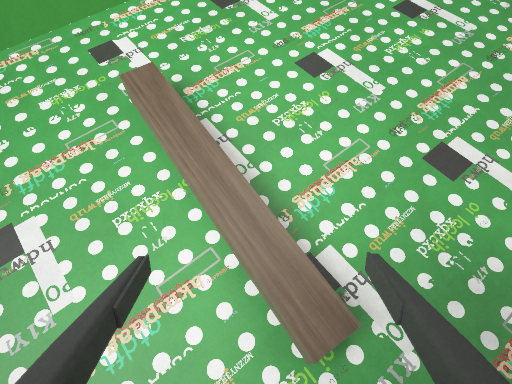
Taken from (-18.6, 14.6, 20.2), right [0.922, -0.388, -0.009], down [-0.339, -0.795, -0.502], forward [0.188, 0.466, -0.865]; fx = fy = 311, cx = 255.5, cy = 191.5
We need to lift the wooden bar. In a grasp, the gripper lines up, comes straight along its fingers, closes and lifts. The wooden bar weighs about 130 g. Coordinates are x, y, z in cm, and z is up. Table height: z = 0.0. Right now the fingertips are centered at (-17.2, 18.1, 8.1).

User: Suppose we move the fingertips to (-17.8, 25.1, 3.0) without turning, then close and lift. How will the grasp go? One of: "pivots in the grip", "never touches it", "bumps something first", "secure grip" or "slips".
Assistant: slips

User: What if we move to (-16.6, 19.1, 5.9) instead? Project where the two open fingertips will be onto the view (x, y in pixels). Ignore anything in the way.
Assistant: (171, 253) and (350, 251)

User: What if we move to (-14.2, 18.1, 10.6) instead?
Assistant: (213, 208) and (460, 205)
